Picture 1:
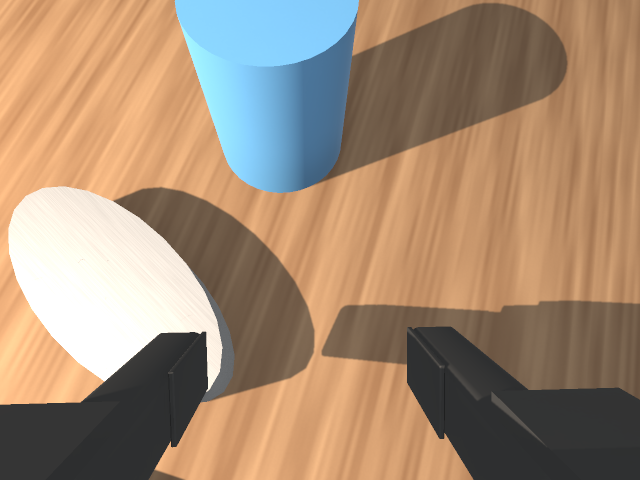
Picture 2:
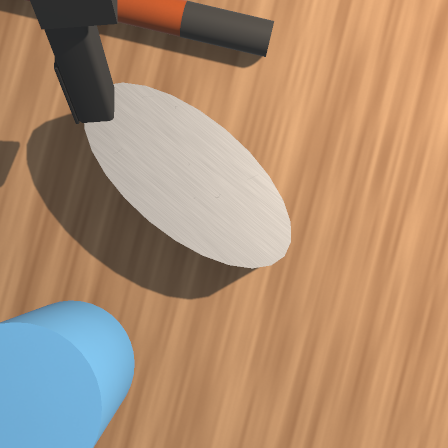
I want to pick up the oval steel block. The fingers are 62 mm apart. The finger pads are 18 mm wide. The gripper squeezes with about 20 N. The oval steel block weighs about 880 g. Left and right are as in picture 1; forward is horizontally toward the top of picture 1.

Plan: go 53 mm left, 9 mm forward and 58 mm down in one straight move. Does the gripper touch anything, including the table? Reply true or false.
true
